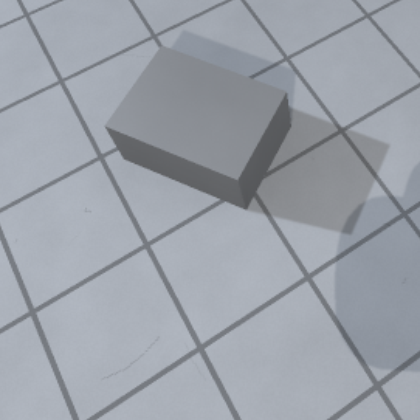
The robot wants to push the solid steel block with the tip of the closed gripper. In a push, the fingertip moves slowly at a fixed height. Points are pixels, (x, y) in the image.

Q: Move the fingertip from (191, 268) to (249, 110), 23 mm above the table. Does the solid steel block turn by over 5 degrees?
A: Yes
